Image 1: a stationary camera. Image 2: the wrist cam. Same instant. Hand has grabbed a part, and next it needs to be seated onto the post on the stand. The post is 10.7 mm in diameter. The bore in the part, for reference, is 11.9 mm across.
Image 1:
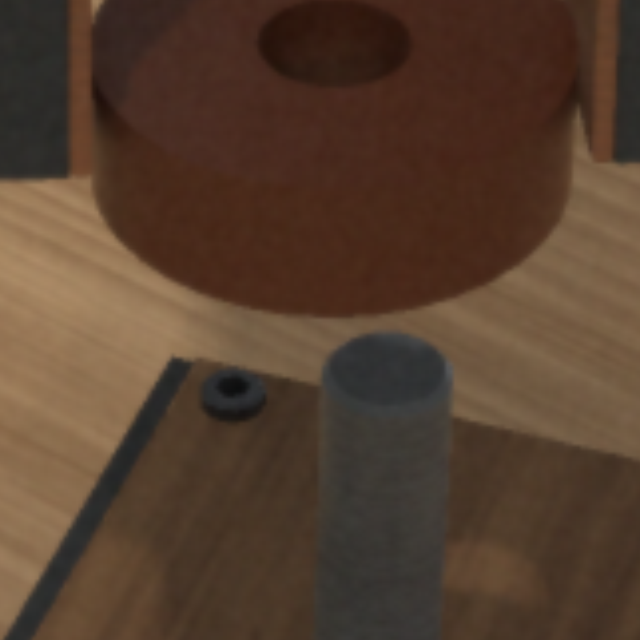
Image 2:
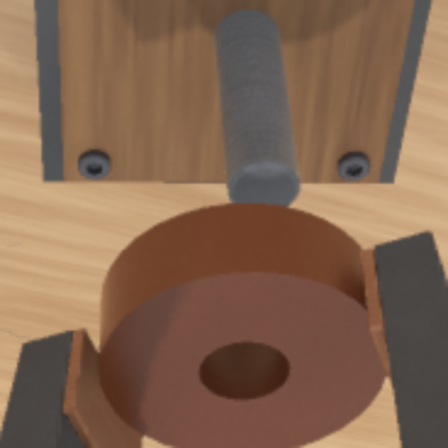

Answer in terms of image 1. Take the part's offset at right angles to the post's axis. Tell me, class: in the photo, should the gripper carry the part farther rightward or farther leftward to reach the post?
It should carry it farther rightward.

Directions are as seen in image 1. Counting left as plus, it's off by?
5 mm

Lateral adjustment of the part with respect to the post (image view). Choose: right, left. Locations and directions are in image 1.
Right
